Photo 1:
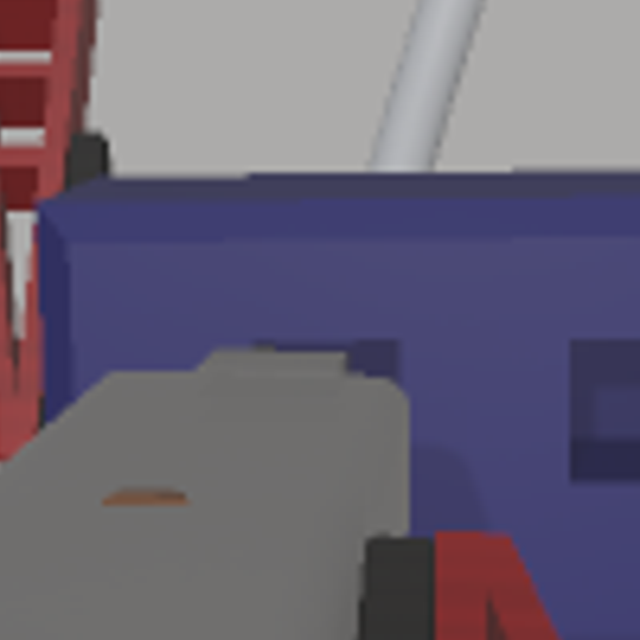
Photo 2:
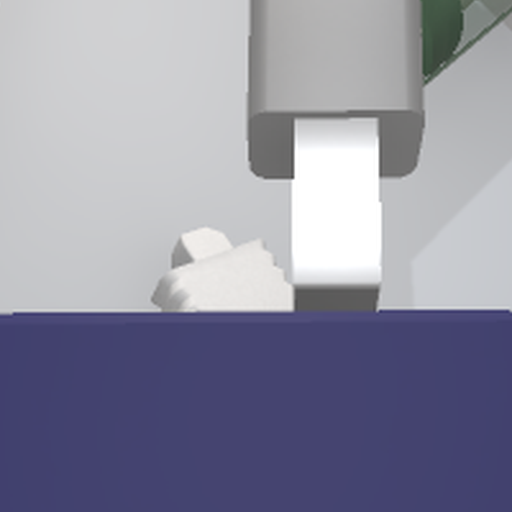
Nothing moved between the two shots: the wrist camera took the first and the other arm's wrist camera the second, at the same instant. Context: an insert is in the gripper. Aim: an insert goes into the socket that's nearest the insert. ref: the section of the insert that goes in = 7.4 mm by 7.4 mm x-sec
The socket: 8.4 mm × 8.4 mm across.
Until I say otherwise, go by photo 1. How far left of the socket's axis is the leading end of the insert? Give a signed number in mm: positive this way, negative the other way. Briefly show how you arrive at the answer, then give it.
Tip at (281,415), socket at (327,413)
Gap along the axis ≈ 5.4 mm
Pushed straight in, it lands at (287,401)
Its miss has a component of 39.1 px left
Scale that way ≈ 17.36 px/mm
Offset = 39.1 / 17.36 = 2.3 mm
=> +2.3

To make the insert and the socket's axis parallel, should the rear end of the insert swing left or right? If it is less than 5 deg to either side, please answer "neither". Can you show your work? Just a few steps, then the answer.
Tip at (281,415)
50 mm back along its center line: (153,622)
If it were straight, that would be at (183,619)
The difference has a component of 30.2 px left
At about 27.31 px/mm, that's 30.2 / 27.31 = 1.1 mm
Its rear end leans asin(1.1 / 50) = 1° that way, so its tip points right
=> neither

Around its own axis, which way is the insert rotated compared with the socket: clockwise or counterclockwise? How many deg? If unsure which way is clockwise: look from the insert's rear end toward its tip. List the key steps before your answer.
Across its tip, its midline runs from (215,414) to (347,417)
Matched to the socket, that would run from (215,416) to (347,415)
So it's rolled about 2° clockwise
=> clockwise, 2 deg
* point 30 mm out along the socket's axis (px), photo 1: (291,510)
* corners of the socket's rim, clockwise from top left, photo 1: (252,341), (399,340), (400,485), (256,486)
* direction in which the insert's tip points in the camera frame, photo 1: [0.06, -0.23, 0.97]
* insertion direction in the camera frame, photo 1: [0.04, -0.23, 0.97]
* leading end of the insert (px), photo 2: (335,309)
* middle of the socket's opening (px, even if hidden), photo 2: (310,369)
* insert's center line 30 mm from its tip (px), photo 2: (333,28)
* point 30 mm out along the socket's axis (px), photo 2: (303,80)
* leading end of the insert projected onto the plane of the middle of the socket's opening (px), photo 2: (336,365)
